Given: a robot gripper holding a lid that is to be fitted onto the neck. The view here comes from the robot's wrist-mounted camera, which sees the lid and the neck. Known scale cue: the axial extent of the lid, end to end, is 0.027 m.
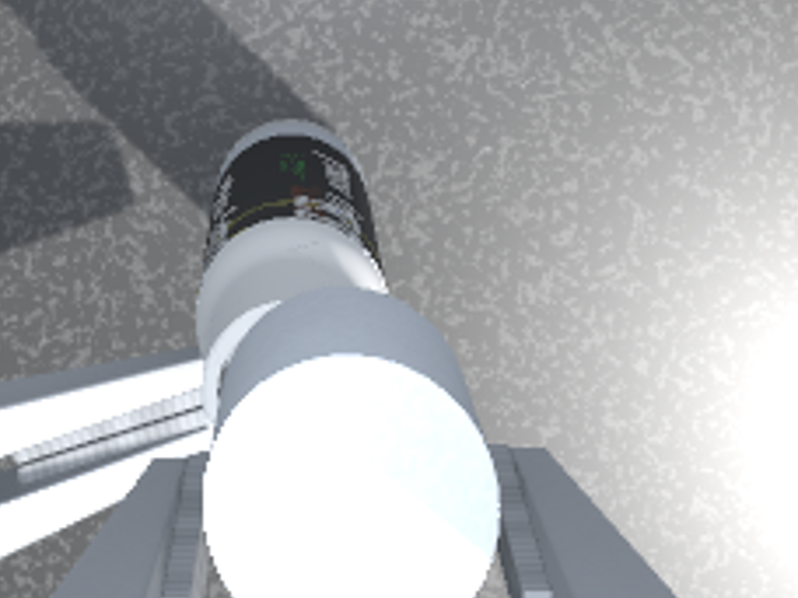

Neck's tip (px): (293, 393)
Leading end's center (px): (344, 411)
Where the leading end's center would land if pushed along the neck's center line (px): (342, 388)
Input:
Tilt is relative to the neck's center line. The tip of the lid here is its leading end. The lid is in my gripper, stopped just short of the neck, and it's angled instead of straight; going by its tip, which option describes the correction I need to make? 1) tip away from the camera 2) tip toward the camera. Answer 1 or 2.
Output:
2
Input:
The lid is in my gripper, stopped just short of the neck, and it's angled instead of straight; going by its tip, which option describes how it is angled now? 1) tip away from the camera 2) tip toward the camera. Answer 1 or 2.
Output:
1
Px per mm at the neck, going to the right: 9.9
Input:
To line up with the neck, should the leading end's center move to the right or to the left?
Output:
Left
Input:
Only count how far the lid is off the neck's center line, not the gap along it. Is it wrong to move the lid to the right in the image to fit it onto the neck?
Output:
Yes
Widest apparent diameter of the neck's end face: 186 px
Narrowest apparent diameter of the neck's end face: 182 px
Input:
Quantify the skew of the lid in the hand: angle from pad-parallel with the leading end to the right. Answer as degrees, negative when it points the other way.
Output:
0
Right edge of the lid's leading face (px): (469, 407)
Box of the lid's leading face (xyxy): [220, 286, 468, 539]
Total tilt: 5 degrees
